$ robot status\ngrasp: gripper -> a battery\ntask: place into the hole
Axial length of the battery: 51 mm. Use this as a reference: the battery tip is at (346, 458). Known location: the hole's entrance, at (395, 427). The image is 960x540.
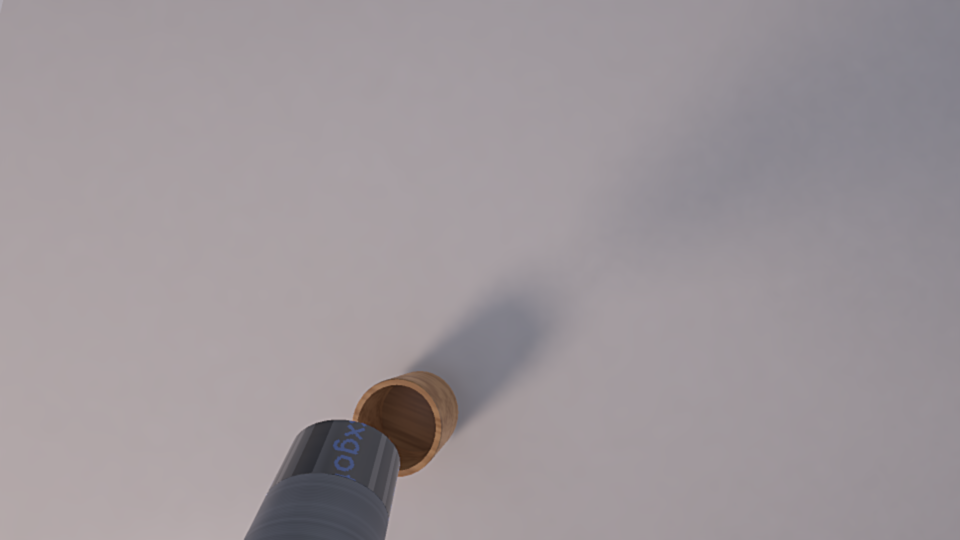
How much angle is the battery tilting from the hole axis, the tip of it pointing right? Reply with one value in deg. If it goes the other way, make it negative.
-7
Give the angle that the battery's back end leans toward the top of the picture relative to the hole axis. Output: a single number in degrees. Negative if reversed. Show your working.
Tip at (346, 458)
10 mm back along its center line: (332, 497)
If it were straight, that would be at (325, 472)
The difference has a component of 27.3 px toward the bottom of the picture
At about 4.92 px/mm, that's 27.3 / 4.92 = 5.5 mm
Its back end leans asin(5.5 / 10) = 33° that way, so its tip points toward the top of the picture
Final answer: -33
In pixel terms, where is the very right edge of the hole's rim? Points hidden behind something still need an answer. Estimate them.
(435, 428)
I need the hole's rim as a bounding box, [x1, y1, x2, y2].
[357, 384, 435, 470]
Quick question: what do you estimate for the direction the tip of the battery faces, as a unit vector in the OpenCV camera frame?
[0.00, -0.42, 0.91]
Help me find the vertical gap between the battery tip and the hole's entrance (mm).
35.7 mm
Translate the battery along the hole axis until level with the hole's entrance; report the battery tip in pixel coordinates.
(395, 426)
